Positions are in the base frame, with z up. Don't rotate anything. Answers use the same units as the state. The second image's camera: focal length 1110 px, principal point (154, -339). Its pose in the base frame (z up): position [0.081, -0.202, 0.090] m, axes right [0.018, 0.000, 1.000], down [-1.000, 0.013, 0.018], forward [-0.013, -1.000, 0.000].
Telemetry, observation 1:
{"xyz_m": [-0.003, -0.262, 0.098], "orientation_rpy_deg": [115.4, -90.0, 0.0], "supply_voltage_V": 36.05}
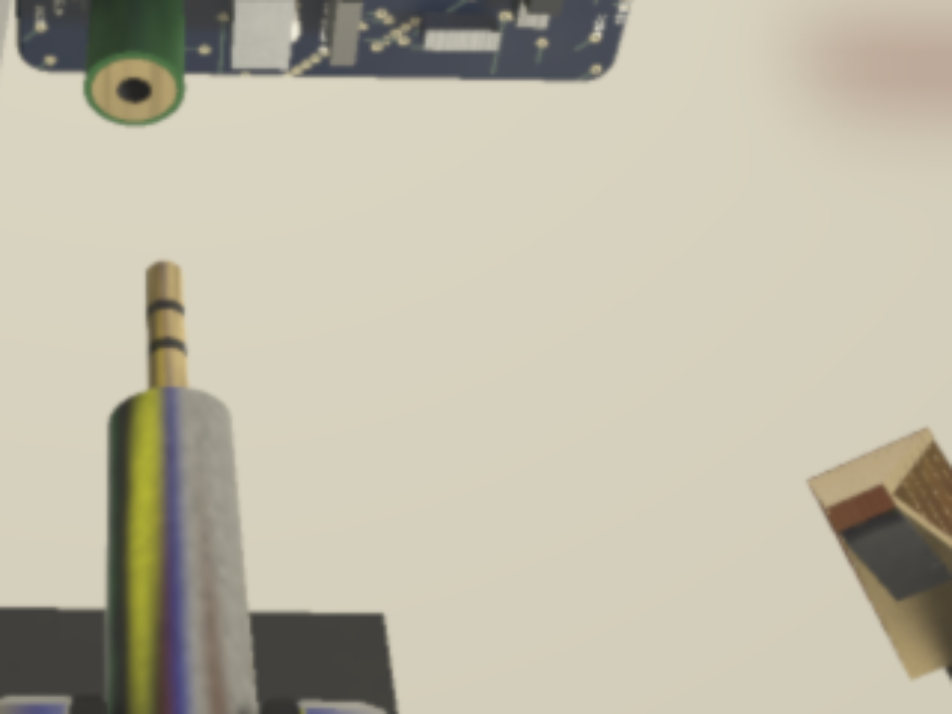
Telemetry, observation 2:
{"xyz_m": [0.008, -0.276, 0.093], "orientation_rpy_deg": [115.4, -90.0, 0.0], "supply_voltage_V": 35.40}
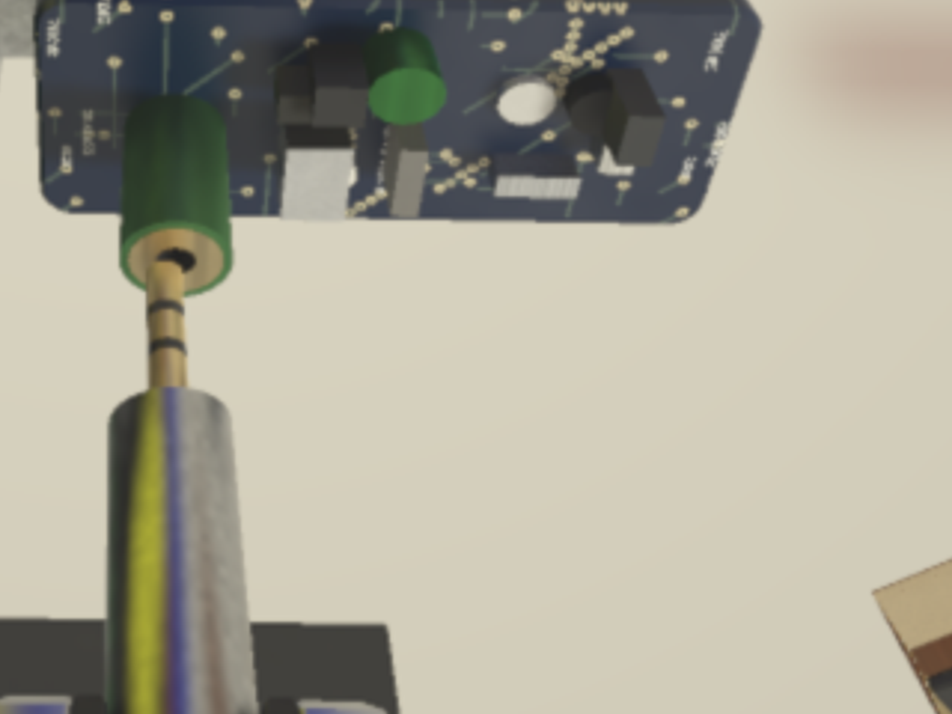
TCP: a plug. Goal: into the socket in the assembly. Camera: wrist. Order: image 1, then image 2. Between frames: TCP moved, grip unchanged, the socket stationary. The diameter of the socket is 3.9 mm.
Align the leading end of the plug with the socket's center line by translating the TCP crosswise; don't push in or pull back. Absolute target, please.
[0.009, -0.276, 0.094]
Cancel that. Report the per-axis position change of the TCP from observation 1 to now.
[0.011, -0.014, -0.005]
